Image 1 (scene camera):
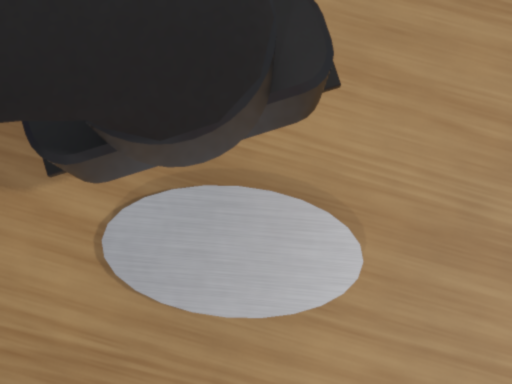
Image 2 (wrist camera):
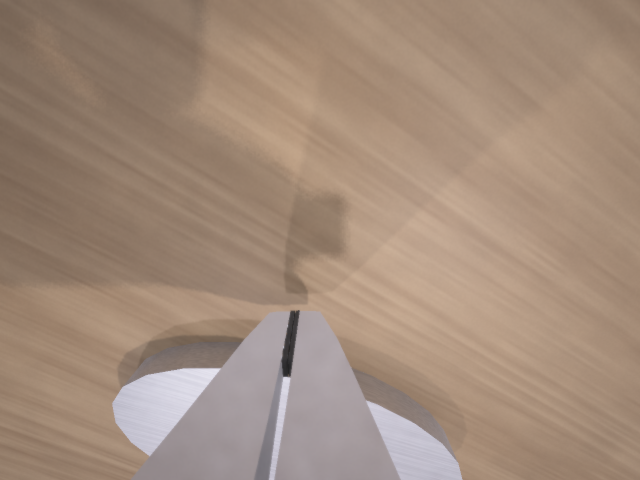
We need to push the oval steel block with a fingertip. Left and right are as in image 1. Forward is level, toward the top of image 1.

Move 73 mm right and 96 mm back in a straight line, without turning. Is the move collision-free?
No.
